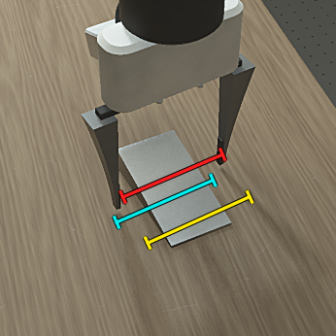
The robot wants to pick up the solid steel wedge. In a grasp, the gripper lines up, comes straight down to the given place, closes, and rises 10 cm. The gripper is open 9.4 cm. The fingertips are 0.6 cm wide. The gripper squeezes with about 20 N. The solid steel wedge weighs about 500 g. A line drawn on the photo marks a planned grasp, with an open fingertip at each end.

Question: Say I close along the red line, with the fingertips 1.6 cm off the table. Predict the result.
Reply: The fingers miss it, and close on air.
